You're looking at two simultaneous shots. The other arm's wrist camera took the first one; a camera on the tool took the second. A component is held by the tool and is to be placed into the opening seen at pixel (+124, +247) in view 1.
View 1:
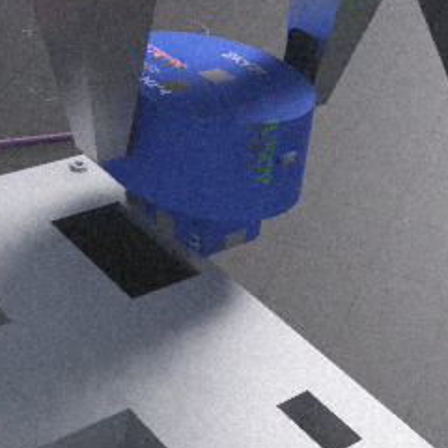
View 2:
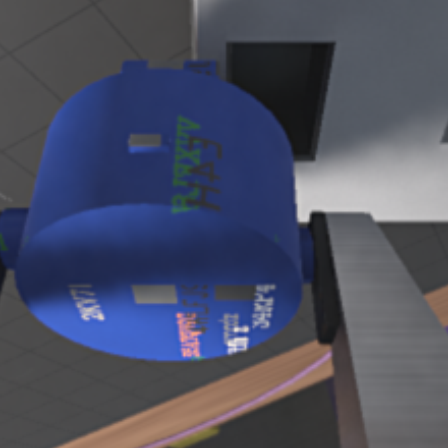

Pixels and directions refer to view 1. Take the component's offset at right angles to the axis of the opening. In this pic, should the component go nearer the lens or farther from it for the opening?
Nearer
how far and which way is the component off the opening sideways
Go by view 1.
13.5 mm right
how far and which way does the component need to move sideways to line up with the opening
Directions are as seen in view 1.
13.5 mm left
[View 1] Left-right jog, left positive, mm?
13.5 mm
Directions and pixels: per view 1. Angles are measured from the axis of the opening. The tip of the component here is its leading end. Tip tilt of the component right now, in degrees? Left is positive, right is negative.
-2°
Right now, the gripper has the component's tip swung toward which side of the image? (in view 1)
Right
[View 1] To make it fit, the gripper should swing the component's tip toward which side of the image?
Left
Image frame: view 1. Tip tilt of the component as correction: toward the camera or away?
As correction, the tip should be tilted 3° away from the camera.
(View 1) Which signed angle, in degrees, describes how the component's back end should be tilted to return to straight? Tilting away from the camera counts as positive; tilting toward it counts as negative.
-3°
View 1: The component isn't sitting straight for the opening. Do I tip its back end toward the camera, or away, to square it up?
Toward
